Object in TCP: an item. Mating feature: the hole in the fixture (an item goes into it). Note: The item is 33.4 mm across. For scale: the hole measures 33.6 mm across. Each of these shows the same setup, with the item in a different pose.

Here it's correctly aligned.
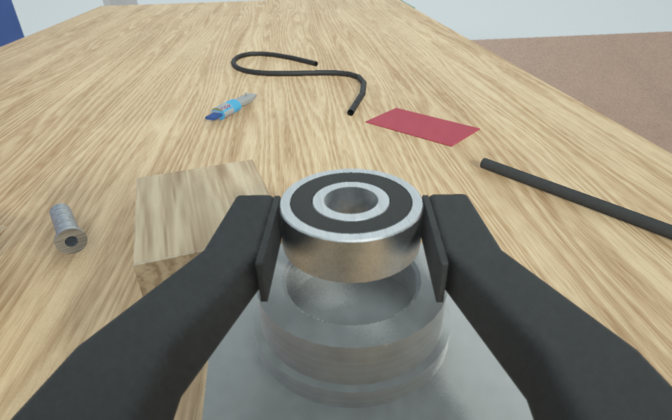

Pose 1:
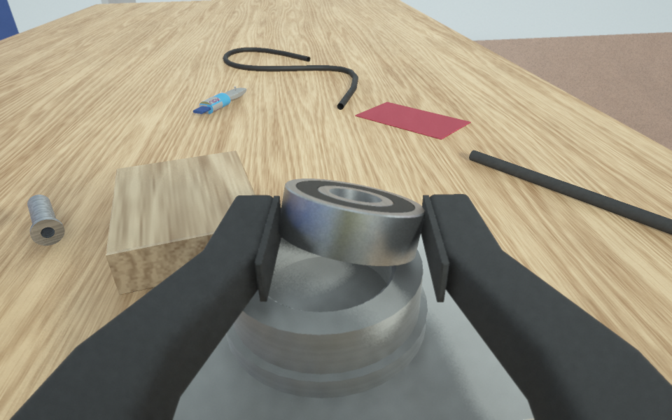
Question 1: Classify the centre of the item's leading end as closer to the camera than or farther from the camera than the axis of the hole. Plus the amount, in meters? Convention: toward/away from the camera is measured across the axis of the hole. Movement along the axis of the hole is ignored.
0.000 m

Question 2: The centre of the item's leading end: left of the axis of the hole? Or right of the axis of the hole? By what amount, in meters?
0.006 m right
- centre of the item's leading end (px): [346, 239]

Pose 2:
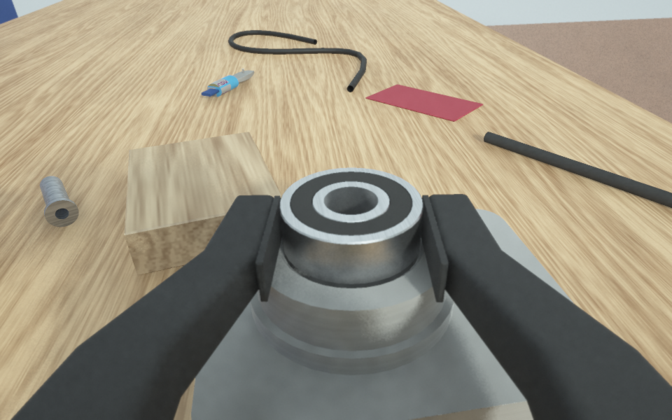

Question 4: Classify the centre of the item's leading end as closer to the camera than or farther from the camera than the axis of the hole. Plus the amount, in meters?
0.000 m

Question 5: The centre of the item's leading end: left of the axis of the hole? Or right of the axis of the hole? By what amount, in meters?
0.000 m
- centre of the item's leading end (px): [351, 238]

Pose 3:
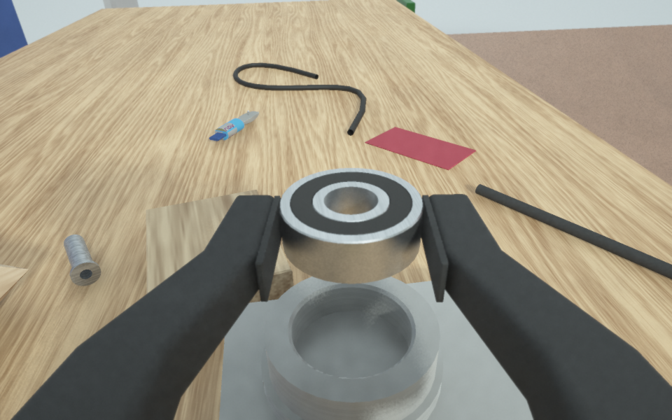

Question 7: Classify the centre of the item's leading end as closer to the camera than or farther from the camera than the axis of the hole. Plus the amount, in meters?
0.000 m

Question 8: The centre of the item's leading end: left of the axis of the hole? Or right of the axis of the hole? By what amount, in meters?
0.000 m
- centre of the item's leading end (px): [351, 238]

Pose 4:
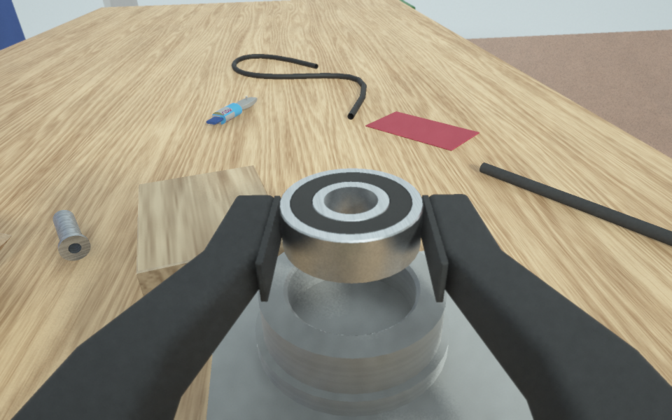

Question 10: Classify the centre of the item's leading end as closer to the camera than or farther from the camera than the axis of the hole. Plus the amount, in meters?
0.000 m

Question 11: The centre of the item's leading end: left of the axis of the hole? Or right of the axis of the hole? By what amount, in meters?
0.000 m
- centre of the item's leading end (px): [351, 238]

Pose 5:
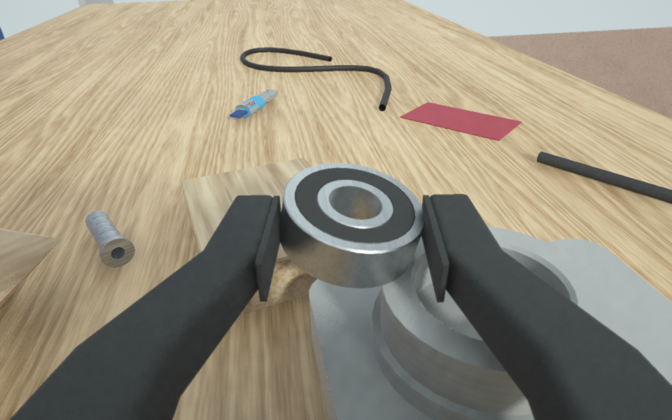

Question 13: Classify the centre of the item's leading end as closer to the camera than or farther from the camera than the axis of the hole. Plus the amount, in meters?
0.007 m farther

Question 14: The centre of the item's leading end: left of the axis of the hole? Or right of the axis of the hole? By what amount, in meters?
0.034 m left
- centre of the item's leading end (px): [346, 237]
